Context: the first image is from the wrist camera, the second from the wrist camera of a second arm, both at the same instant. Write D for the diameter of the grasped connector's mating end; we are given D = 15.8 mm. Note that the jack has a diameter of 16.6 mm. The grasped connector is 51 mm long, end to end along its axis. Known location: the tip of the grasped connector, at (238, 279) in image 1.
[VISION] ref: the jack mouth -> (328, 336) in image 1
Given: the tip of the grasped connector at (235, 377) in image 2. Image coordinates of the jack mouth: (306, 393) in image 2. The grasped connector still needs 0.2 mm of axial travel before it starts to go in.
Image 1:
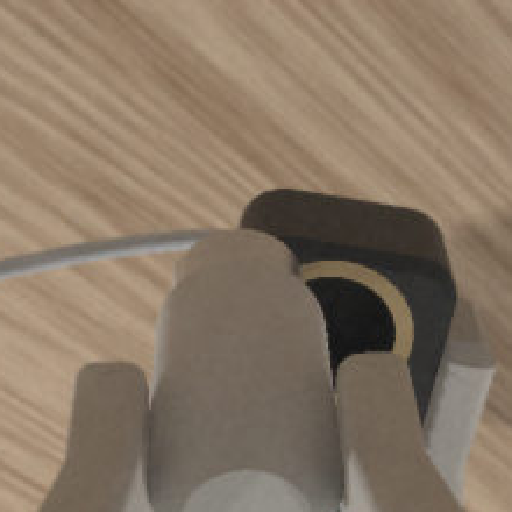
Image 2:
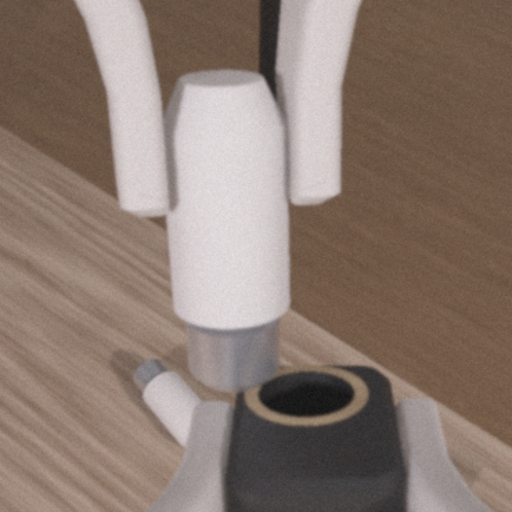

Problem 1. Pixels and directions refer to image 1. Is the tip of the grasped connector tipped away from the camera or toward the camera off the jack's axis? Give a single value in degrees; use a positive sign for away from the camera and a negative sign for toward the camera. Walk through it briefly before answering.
Tip at (238, 279)
30 mm back along its center line: (242, 409)
If it were straight, that would be at (240, 408)
The difference has a component of 1.3 px away from the camera
At about 8.12 px/mm, that's 1.3 / 8.12 = 0.2 mm
Its rear end leans asin(0.2 / 30) = 0° that way
So: 0

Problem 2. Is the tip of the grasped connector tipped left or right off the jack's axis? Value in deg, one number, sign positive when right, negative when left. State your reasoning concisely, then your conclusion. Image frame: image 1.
Tip at (238, 279)
30 mm back along its center line: (242, 409)
If it were straight, that would be at (240, 408)
The difference has a component of 2.6 px right
At about 9.5 px/mm, that's 2.6 / 9.5 = 0.3 mm
Its rear end leans asin(0.3 / 30) = 1° that way, so its tip points left
So: -1

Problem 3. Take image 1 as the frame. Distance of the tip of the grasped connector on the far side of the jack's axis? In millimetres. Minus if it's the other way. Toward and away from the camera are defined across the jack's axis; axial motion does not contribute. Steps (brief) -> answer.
Image 1: tip at (238, 279), jack at (328, 336)
Image 2: tip at (235, 377), jack at (306, 393)
Let g be the gap along the axis, d the offset away from image 1's camera, and s the offset to the right in image 1
s ≈ -10.6 mm
In image 1 it looks -8.1 mm out along the axis: 0.49 g + 0.87 d + 0.05 s = -8.1
In image 2 it looks 3.1 mm out along the axis: 0.87 g - 0.47 d + 0.12 s = 3.1
Solving: g = 0.2 mm, d = -8.8 mm
So: -8.8
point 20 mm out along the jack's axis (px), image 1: (338, 421)
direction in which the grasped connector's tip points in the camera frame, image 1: [0.00, -0.48, 0.88]
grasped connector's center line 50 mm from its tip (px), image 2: (221, 83)
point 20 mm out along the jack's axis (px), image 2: (304, 284)
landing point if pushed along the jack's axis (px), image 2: (235, 378)
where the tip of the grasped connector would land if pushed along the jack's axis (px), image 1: (238, 278)
